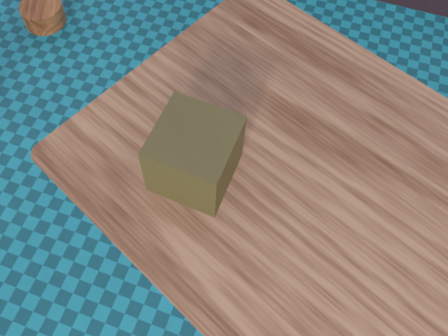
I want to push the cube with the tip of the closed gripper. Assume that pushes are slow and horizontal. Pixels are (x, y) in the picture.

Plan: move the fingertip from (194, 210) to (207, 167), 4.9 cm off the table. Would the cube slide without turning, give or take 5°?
No
